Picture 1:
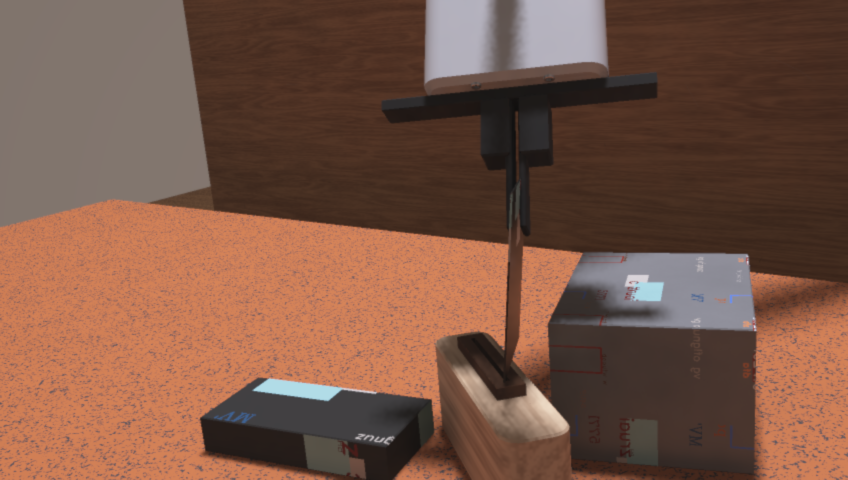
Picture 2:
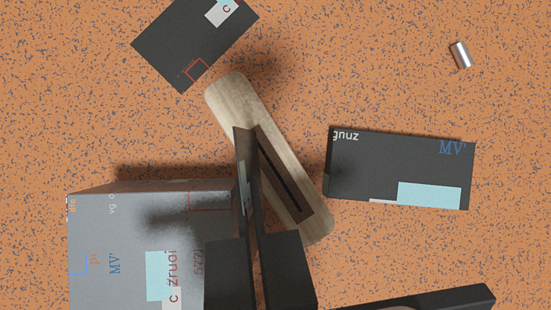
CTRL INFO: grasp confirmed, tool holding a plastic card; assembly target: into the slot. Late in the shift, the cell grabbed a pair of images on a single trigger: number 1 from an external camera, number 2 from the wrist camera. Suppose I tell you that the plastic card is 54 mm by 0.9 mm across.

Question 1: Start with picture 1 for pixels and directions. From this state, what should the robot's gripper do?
Swing the plastic card's tail end 5.4° left, pivoting on its tip. Roll it 25.7° counterclockwise, as seen from its tail end. Shift the plastic card 10.7 mm left and 3.5 mm farther from the camera. Then slide it straight in.
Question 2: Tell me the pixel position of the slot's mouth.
(488, 358)
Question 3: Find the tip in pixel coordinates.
(511, 359)
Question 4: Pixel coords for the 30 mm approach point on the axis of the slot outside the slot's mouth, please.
(484, 298)
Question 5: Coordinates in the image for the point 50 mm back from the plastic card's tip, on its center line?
(515, 257)
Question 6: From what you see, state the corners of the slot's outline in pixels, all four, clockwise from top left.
(470, 338), (475, 337), (509, 380), (504, 381)
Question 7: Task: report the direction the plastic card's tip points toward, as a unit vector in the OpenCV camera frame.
[-0.01, 0.96, 0.27]
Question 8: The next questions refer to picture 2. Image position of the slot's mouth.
(278, 175)
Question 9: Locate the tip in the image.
(260, 174)
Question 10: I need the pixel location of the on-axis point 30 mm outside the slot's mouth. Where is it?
(281, 180)
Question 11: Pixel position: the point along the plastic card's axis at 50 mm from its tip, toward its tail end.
(252, 185)
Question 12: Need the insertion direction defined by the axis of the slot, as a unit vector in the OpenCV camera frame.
[-0.07, -0.02, 1.00]
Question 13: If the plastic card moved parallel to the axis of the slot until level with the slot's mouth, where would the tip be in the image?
(260, 174)
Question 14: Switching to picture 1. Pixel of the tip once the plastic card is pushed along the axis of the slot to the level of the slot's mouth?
(511, 359)
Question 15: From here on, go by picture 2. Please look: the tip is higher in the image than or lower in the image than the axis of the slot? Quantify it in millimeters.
Higher, 0.4 mm
